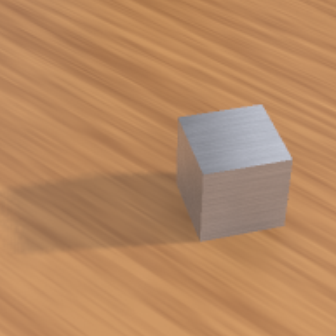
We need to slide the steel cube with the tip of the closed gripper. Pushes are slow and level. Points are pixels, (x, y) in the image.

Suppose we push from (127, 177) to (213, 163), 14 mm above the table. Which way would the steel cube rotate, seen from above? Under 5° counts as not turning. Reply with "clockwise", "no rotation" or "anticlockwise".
clockwise
